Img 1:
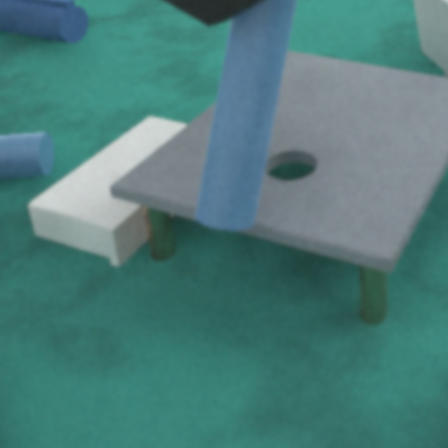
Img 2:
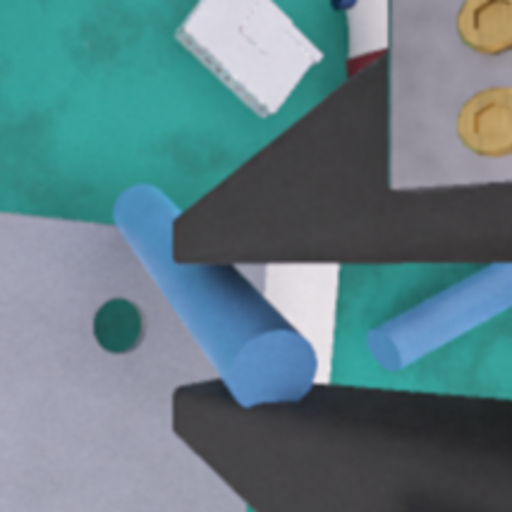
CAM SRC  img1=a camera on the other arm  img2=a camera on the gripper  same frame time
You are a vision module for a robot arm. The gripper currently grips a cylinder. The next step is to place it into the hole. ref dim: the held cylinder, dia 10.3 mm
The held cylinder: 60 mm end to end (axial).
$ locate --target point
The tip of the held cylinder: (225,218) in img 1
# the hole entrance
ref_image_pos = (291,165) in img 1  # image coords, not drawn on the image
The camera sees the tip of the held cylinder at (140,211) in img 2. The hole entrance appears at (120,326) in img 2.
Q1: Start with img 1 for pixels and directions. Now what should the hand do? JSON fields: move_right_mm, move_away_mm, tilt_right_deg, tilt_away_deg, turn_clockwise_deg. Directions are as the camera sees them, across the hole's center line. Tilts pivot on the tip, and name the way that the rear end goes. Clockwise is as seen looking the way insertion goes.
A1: {"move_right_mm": 12.8, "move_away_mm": 17.0, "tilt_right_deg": -15, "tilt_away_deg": -16, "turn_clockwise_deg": 0}
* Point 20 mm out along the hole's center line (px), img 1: (285,75)
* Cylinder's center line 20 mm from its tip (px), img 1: (246,106)
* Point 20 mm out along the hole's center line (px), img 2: (162,335)
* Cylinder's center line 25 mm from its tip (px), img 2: (181,260)
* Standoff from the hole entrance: 2.1 mm
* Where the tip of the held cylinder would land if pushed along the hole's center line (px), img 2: (136,212)
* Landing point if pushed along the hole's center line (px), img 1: (226,228)
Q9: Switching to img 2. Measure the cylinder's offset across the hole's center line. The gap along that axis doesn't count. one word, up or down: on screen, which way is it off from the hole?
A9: up
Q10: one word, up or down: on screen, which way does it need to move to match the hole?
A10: down
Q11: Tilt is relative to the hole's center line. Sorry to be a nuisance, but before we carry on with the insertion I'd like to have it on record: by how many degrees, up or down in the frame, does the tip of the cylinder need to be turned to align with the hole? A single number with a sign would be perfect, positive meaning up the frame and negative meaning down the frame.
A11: -21°
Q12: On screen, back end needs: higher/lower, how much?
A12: Higher, 21°
